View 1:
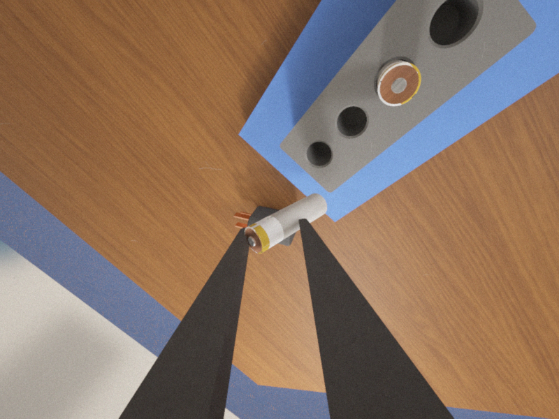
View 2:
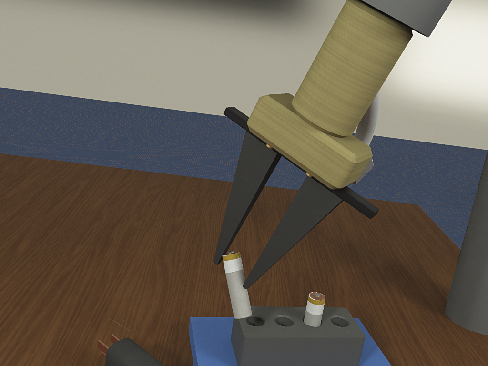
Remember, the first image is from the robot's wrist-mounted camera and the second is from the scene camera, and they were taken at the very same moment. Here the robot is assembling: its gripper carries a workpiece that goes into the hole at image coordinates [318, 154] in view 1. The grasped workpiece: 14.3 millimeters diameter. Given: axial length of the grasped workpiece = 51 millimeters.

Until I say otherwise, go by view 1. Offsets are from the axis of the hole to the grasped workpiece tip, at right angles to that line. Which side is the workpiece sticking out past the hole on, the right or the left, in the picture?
right
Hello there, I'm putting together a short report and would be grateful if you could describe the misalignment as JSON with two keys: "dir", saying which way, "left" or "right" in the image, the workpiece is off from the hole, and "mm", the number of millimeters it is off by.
{"dir": "right", "mm": 12}
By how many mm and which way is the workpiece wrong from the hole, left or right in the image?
12 mm right
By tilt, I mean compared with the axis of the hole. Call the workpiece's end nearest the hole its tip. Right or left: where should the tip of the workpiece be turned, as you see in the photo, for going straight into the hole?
left
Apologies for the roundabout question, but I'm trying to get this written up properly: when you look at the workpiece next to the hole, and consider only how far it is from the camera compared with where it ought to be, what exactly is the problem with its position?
It's too far from the camera
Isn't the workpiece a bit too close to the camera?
No
